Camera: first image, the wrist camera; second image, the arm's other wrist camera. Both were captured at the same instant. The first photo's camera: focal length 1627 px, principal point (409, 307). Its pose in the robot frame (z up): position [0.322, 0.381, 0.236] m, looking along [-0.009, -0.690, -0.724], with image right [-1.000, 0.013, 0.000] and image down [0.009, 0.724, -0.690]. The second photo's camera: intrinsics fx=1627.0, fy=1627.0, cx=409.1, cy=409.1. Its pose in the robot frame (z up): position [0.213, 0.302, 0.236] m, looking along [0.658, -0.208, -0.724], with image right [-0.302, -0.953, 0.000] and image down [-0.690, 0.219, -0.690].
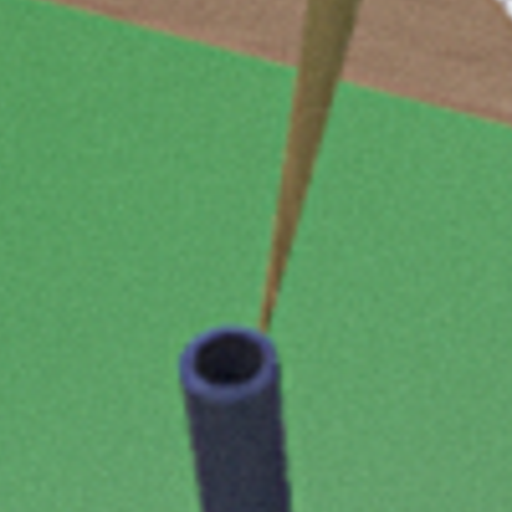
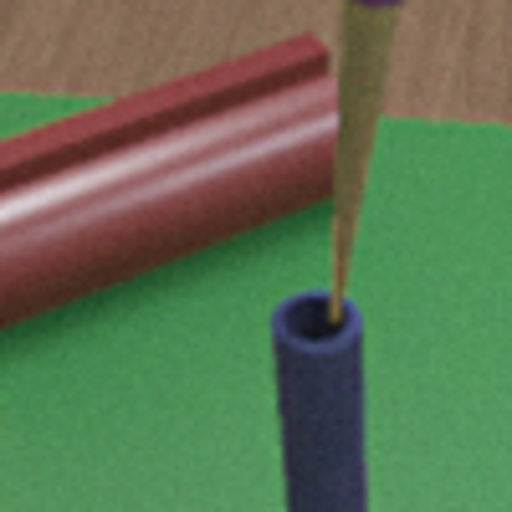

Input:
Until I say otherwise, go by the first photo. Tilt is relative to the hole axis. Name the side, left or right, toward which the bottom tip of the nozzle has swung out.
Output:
left
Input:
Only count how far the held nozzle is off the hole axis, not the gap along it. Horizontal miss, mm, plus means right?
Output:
3.7 mm
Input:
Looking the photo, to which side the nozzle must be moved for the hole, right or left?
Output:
Left
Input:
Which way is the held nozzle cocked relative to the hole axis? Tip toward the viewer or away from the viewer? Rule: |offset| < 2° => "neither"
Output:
neither
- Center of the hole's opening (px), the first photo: (228, 359)
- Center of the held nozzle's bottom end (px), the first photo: (263, 328)
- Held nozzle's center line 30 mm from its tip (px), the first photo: (315, 85)
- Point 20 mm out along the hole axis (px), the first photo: (210, 212)
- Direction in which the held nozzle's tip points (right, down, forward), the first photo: [-0.21, 0.71, 0.68]
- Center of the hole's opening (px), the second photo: (316, 318)
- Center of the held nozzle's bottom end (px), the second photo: (335, 316)
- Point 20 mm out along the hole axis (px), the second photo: (308, 171)
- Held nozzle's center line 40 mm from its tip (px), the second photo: (366, 41)
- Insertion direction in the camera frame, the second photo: [0.00, 0.69, 0.72]
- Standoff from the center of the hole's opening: 3.1 mm
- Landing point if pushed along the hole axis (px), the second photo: (336, 338)
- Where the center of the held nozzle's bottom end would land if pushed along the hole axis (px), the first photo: (265, 350)
